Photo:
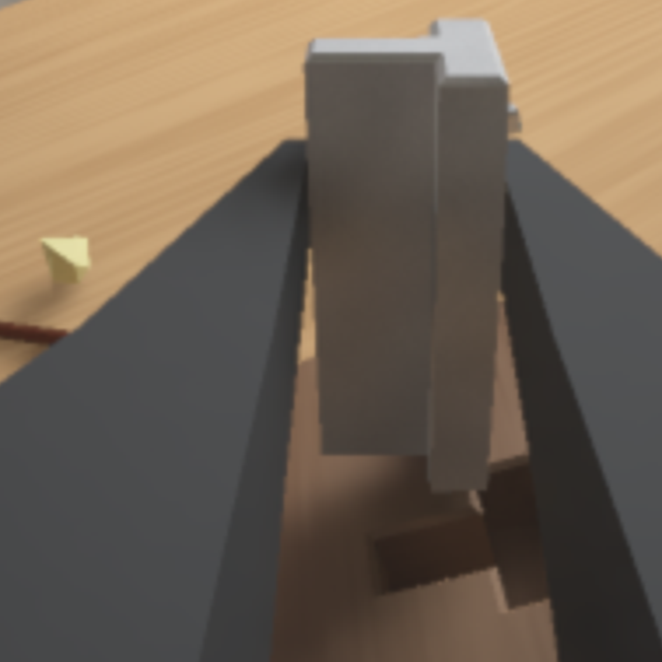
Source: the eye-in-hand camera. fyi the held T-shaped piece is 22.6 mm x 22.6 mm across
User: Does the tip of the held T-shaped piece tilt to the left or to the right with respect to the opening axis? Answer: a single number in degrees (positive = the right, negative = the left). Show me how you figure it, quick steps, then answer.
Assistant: Tip at [401, 443]
50 mm back along its center line: [402, 124]
If it were straight, that would be at [311, 134]
The difference has a component of 90.2 px to the right
At about 8.28 px/mm, that's 90.2 / 8.28 = 10.9 mm
Its top leans asin(10.9 / 50) = 13° that way, so its tip points to the left
Answer: -13

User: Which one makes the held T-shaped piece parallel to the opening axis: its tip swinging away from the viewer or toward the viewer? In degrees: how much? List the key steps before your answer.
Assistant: If it were straight, the held T-shaped piece would be seen about 50° from end-on
It's seen about 49° from end-on
Its top leans 50 - 49 = 1° toward the viewer, so its tip points away from the viewer
Answer: 1° toward

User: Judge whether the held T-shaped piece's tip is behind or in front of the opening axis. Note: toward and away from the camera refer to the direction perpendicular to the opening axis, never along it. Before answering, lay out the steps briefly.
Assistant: Tip at [401, 443], opening at [472, 539]
Gap along the axis ≈ 3.6 mm
Pushed straight in, it lands at [407, 461]
Its miss has a component of 92.6 px away from the viewer
Scale that way ≈ 4.84 px/mm
Offset = 92.6 / 4.84 = 19.1 mm
Answer: Behind

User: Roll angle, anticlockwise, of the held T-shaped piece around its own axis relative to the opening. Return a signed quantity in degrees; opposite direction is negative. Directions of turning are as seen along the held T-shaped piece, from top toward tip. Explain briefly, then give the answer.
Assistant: Across its tip, its midline runs from [329, 443] to [473, 441]
Matched to the opening, that would run from [329, 448] to [472, 437]
So it's rolled about 6° clockwise
Answer: -6

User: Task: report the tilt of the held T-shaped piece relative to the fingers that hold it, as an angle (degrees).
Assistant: 90
